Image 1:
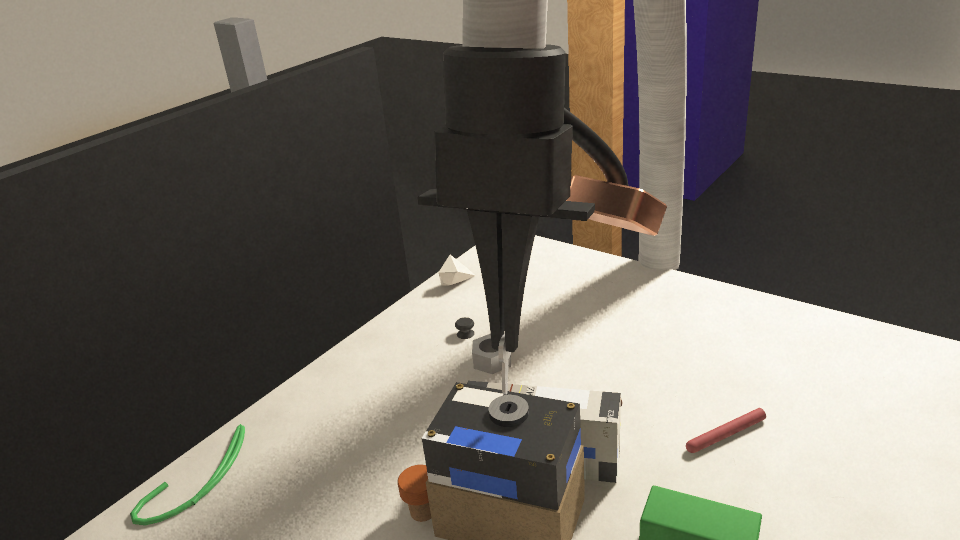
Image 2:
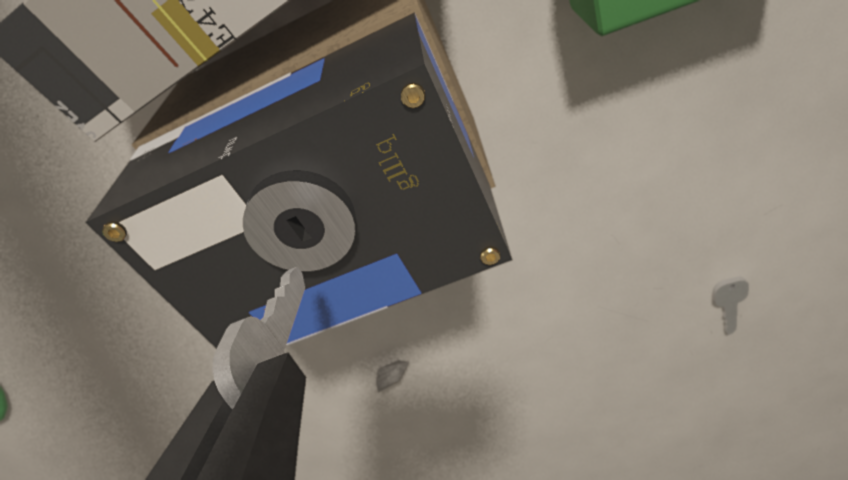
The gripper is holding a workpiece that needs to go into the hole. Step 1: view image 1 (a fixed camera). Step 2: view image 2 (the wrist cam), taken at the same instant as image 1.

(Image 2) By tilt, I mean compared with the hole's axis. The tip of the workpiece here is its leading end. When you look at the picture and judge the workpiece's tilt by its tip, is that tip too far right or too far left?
The tip is too far right.
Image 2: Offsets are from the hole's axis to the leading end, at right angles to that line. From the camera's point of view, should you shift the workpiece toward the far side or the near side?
The near side
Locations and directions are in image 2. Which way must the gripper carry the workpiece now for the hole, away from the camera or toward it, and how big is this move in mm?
Toward the camera, 2.1 mm.
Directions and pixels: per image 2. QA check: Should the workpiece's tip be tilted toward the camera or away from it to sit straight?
The tip should be tilted 8° toward the camera.
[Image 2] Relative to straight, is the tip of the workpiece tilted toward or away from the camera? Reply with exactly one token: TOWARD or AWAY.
AWAY
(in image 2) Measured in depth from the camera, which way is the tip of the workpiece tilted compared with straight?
Away from the camera
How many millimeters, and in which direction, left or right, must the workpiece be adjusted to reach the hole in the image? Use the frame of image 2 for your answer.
1.0 mm, left
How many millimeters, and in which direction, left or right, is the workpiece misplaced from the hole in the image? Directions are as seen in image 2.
1.0 mm, right
